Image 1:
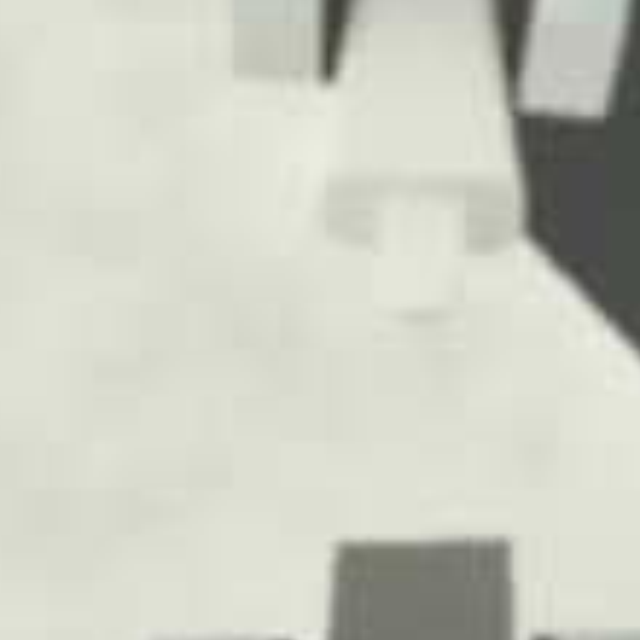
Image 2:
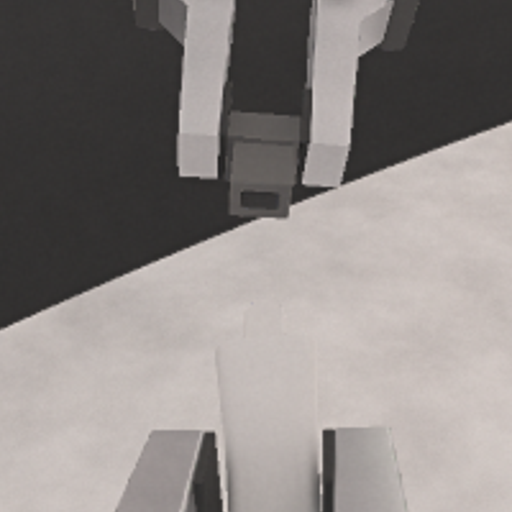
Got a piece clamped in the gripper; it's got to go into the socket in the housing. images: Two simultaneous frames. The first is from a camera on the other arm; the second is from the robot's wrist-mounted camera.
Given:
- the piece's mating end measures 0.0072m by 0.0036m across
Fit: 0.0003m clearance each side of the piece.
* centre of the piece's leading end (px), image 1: (422, 315)
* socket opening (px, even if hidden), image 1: (427, 578)
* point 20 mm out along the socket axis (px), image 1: (436, 387)
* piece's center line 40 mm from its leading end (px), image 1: (421, 37)
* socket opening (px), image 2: (259, 200)
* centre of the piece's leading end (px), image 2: (264, 302)
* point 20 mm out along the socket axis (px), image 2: (256, 265)
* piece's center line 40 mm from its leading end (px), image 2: (273, 481)
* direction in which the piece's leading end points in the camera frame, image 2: [-0.13, -0.74, 0.66]
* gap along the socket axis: 29.2 mm
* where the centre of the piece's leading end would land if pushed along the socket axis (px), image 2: (267, 203)
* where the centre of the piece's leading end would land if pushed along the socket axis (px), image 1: (405, 583)

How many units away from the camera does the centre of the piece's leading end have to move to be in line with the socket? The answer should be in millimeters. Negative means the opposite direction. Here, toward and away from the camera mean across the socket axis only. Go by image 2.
-0.6

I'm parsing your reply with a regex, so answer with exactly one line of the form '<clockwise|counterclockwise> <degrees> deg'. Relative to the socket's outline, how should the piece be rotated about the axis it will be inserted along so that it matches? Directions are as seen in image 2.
clockwise 8.7 deg

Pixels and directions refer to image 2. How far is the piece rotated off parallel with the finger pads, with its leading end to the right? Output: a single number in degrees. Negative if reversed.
-4.6

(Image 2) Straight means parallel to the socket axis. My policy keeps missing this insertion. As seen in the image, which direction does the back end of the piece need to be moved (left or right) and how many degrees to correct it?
Left, 2.8 degrees

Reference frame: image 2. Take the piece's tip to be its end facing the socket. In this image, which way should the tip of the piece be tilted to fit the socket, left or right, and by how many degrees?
Right, 2.8 degrees
